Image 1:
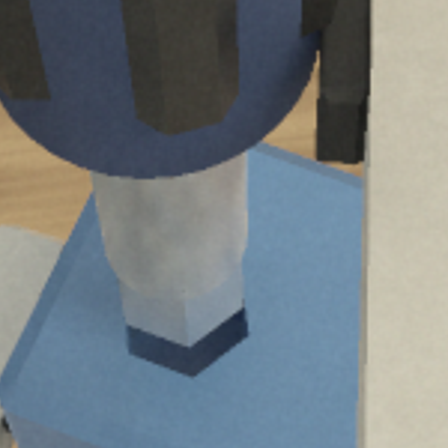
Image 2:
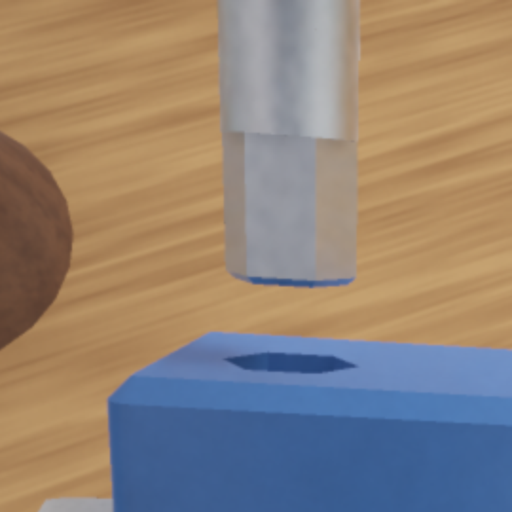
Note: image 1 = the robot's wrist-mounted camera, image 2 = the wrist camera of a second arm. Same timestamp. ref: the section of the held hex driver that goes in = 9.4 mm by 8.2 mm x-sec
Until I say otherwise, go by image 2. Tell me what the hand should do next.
It's lined up and straight, so guide it straight in.
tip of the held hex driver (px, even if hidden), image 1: (181, 286)
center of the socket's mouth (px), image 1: (185, 311)
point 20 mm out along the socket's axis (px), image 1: (174, 205)
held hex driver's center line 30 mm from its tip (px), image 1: (161, 99)
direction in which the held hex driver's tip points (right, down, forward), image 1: [-0.10, 0.50, 0.86]
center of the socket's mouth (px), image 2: (291, 362)
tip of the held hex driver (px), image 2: (291, 281)
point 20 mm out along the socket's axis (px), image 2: (289, 74)
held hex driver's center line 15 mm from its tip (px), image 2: (289, 59)
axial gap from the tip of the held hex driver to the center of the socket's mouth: 6 mm
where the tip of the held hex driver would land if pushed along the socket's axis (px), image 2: (291, 363)
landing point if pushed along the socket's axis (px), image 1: (184, 315)
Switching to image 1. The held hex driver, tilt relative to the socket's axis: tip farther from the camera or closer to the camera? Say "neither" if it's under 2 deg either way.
neither
